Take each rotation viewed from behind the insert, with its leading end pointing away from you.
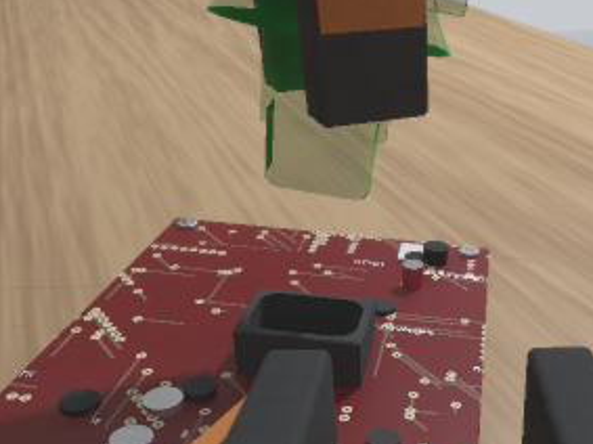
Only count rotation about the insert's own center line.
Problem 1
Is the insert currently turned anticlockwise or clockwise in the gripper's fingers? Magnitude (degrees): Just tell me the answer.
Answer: 25° clockwise
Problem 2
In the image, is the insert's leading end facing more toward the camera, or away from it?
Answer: Away
